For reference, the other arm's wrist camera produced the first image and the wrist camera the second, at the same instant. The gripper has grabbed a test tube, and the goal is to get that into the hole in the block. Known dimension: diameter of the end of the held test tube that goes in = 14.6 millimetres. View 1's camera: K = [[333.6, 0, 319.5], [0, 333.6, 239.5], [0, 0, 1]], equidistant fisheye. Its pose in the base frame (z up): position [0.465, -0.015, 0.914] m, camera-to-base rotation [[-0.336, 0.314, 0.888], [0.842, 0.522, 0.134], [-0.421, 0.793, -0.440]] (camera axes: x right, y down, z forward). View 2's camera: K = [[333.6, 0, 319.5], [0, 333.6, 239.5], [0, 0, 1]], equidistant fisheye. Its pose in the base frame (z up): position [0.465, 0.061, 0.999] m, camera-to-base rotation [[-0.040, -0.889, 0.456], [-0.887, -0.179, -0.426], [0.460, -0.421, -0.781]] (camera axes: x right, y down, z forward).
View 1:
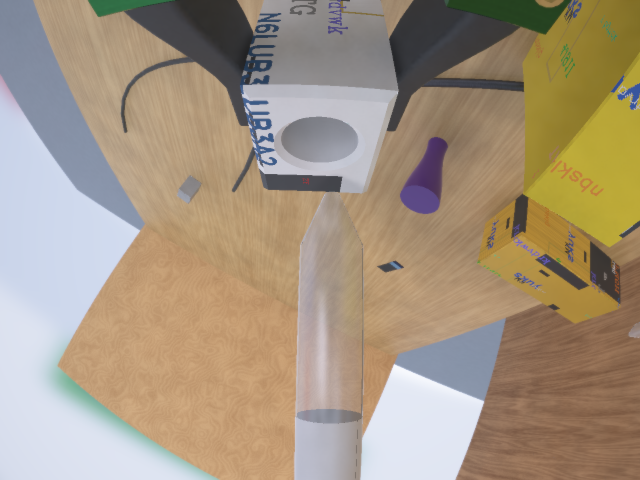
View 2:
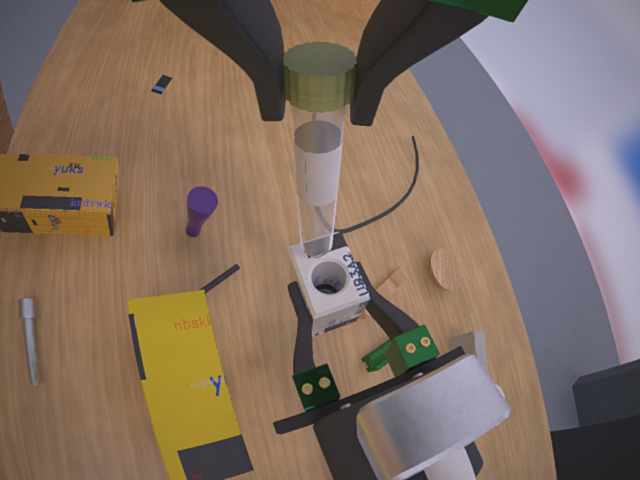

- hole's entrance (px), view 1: [319, 146]
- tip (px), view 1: [332, 194]
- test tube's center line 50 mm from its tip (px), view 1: [329, 409]
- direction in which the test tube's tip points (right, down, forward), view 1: [0.02, -0.95, 0.30]
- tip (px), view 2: [316, 255]
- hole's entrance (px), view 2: [329, 276]
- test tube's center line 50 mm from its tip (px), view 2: [317, 192]
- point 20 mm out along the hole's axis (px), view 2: [332, 260]
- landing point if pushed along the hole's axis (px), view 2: [315, 261]
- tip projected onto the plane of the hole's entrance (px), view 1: [332, 170]

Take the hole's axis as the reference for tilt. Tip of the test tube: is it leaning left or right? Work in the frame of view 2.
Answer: Right.

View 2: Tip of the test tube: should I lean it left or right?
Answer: Left.

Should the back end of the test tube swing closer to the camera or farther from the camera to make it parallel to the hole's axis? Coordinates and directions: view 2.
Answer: closer

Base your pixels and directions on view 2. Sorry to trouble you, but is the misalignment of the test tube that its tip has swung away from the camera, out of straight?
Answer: No

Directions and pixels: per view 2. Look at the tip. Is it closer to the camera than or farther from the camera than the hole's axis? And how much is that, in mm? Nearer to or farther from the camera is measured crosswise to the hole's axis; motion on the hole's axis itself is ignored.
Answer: farther, 7 mm

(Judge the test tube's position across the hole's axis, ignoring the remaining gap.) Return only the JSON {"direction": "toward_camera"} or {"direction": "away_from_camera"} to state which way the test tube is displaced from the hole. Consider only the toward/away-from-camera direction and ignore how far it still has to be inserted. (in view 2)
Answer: {"direction": "away_from_camera"}

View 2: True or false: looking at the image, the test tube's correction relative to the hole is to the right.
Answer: True

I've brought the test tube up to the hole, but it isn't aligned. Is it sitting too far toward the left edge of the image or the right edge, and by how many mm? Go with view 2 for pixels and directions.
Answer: The left edge, 8 mm

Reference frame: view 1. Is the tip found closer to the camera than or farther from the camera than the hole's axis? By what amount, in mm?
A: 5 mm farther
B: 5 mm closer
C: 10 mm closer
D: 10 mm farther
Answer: D

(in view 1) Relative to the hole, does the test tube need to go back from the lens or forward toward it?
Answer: Forward toward the lens, 10 mm.

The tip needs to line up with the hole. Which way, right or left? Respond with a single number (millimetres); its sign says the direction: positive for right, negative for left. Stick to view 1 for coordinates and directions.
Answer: -3
